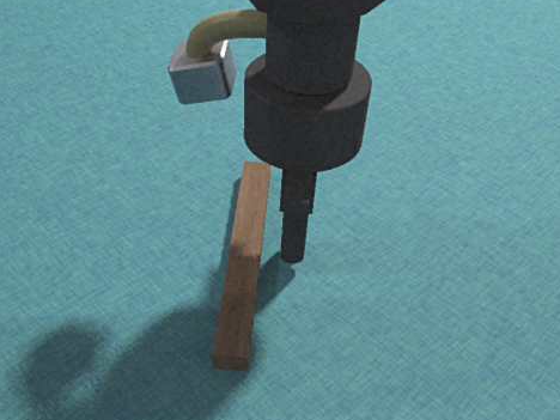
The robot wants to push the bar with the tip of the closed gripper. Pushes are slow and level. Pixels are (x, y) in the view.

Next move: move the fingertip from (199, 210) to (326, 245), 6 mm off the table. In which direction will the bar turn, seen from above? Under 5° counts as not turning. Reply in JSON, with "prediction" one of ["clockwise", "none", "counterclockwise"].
{"prediction": "clockwise"}
